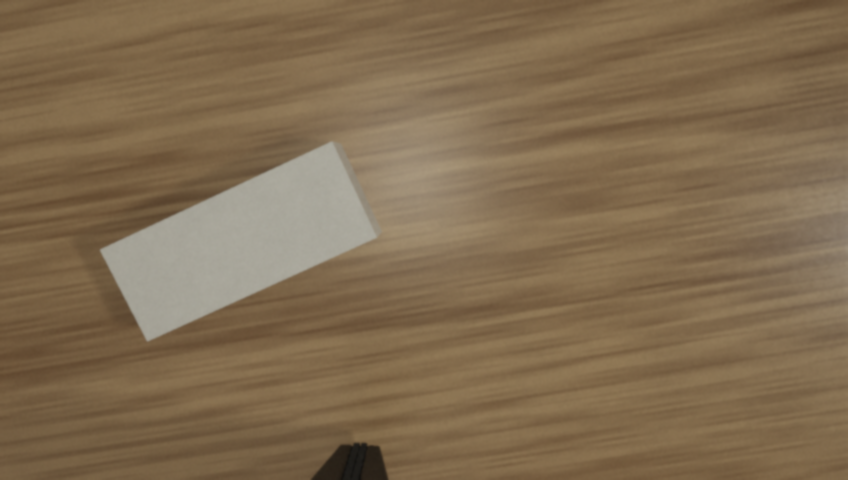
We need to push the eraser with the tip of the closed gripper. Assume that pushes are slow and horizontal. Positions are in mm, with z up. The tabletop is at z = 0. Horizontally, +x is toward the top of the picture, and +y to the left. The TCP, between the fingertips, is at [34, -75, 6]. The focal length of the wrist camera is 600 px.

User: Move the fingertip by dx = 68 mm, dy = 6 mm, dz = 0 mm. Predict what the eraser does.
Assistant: It slides, and turns counterclockwise by about 35° (seen from above).

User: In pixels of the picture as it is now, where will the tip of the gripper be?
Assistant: [329, 186]

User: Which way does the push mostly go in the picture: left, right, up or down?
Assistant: up

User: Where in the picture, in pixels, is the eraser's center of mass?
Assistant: [246, 240]

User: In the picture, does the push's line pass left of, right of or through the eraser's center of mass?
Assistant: Right of it
